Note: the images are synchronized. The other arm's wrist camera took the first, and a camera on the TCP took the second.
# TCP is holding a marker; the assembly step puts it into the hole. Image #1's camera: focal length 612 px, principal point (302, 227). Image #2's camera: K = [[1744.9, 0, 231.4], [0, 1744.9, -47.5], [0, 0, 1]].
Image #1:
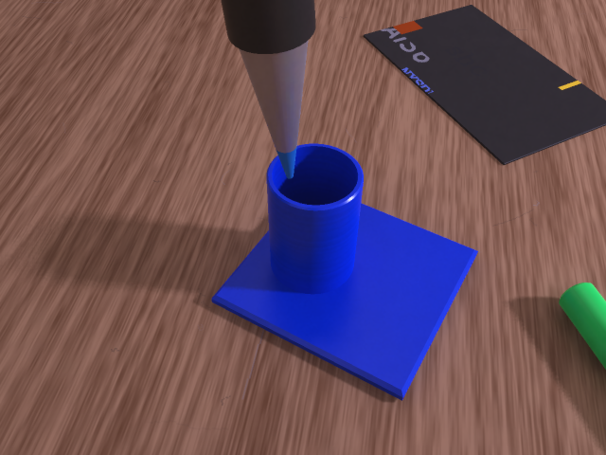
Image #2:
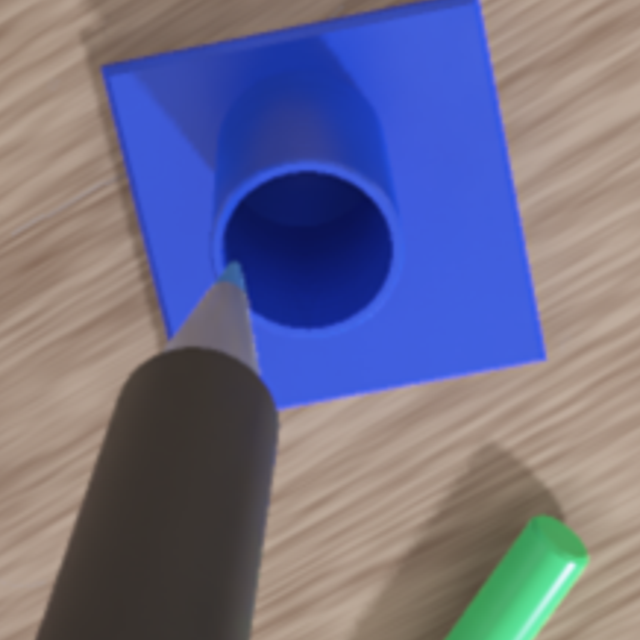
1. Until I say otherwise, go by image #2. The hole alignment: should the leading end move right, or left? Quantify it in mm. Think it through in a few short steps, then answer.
Leading end at (233, 268), hole at (307, 251)
Gap along the axis ≈ 5.0 mm
Pushed straight in, it lands at (234, 249)
Its miss has a component of 72.4 px left
Scale that way ≈ 8.74 px/mm
Offset = 72.4 / 8.74 = 8.3 mm
Answer: 8.3 mm right
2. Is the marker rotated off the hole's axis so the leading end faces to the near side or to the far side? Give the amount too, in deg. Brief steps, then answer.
Leading end at (233, 268)
50 mm back along its center line: (177, 504)
If it were straight, that would be at (223, 525)
The difference has a component of 20.1 px to the near side
At about 10.52 px/mm, that's 20.1 / 10.52 = 1.9 mm
Its rear end leans asin(1.9 / 50) = 2° that way, so its leading end points to the far side
Answer: 2 degrees to the far side
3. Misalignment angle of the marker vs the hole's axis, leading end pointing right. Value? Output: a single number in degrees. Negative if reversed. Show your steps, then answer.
Leading end at (233, 268)
50 mm back along its center line: (177, 504)
If it were straight, that would be at (223, 525)
The difference has a component of 46.2 px left
At about 11.9 px/mm, that's 46.2 / 11.9 = 3.9 mm
Its rear end leans asin(3.9 / 50) = 4° that way, so its leading end points right
Answer: 4
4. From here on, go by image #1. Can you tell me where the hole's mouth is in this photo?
(315, 174)
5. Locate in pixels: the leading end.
(289, 176)
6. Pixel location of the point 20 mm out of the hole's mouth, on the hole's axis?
(317, 102)
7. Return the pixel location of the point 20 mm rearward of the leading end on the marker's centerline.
(280, 102)
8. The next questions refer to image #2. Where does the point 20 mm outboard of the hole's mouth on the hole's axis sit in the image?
(311, 332)
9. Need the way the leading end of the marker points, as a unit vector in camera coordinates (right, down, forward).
[0.10, -0.22, 0.97]
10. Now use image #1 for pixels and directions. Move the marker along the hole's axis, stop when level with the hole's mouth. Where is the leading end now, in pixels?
(290, 192)
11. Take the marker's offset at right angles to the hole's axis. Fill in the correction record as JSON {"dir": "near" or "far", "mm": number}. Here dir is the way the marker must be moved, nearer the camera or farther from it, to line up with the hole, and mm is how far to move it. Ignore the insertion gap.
{"dir": "far", "mm": 6.1}
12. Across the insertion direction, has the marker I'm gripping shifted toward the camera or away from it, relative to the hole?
It has shifted toward the camera.
